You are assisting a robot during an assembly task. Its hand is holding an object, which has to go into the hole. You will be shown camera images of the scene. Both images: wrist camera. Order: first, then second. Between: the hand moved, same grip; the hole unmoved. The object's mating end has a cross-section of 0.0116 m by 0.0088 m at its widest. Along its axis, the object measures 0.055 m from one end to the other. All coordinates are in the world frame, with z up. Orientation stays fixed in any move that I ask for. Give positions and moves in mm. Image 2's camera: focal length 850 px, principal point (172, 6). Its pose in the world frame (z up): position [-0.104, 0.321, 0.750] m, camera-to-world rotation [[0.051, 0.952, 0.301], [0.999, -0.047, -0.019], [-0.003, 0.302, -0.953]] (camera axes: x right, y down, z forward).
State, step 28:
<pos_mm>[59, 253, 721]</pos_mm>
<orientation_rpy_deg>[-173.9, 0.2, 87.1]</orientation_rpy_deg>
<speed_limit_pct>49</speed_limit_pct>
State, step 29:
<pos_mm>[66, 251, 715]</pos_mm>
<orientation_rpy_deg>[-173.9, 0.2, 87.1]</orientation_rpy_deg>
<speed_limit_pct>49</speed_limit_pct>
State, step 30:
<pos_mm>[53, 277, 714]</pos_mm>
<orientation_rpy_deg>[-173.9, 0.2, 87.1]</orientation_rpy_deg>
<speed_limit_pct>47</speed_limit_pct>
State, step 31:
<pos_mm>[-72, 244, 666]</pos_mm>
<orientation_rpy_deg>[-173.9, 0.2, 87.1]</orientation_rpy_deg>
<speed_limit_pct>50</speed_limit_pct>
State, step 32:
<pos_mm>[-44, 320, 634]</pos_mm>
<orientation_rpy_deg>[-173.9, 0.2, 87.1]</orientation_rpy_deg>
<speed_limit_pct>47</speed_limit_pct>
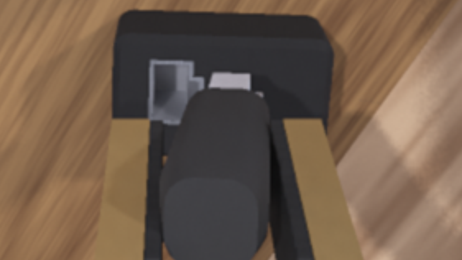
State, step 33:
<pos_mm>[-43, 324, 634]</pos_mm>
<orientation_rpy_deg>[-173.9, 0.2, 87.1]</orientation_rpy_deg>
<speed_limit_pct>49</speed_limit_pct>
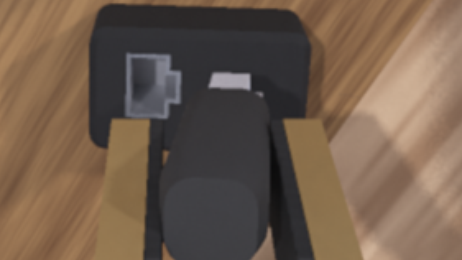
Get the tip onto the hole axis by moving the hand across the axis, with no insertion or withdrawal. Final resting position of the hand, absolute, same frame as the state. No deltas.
[-42, 308, 634]
